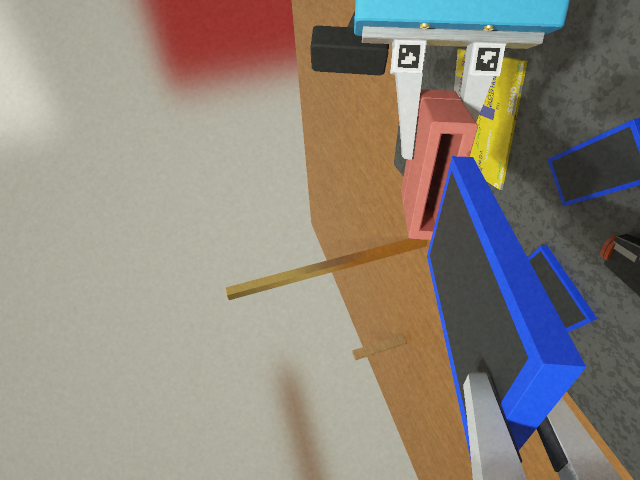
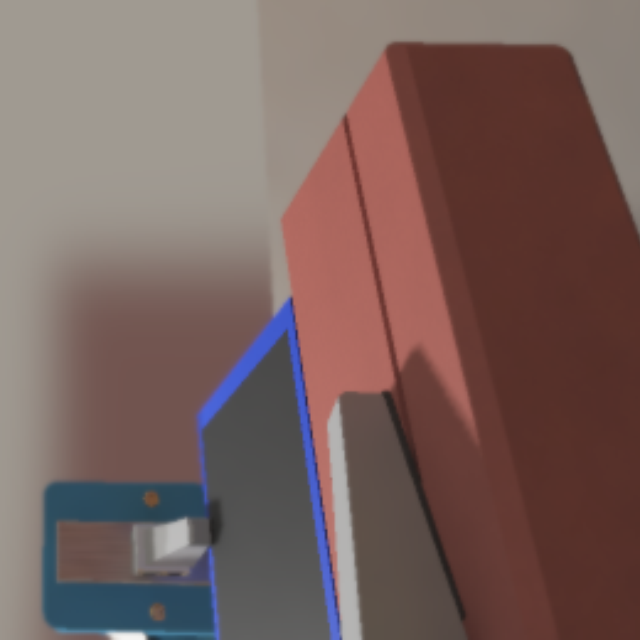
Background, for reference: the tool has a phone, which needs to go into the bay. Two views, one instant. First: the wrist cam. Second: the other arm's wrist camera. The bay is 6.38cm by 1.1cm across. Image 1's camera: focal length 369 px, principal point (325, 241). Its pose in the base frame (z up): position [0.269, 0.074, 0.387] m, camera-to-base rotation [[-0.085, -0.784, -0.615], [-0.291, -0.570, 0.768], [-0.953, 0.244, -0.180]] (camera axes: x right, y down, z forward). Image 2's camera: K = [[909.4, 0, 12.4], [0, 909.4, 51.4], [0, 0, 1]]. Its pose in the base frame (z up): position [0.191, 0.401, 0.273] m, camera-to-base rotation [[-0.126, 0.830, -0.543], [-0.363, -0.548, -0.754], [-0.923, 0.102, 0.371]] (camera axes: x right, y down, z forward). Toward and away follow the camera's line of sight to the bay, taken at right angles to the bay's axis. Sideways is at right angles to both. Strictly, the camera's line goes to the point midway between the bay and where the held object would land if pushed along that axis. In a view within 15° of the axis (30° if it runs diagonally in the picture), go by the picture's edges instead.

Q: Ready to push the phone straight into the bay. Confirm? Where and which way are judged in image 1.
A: Yes. It's lined up and straight, so push it straight in.

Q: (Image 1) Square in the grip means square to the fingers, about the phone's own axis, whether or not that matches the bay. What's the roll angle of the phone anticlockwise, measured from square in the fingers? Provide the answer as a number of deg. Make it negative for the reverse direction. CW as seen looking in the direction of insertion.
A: 0
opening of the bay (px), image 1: (439, 188)
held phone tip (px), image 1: (447, 211)
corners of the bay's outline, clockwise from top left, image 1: (441, 134), (463, 135), (437, 232), (420, 231)
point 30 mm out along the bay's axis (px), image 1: (449, 217)
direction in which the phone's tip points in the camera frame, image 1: [0.07, -0.62, 0.78]
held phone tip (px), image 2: (342, 467)
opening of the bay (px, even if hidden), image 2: (388, 440)
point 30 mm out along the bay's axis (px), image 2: (333, 471)
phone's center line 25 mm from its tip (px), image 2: (305, 487)
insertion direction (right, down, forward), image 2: [0.00, -0.55, -0.84]
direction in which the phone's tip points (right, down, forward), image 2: [0.00, -0.55, -0.84]
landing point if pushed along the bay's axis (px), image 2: (388, 441)
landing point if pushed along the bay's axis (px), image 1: (439, 187)

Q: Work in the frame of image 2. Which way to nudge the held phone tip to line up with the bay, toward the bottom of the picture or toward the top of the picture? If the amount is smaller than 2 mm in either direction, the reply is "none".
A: none
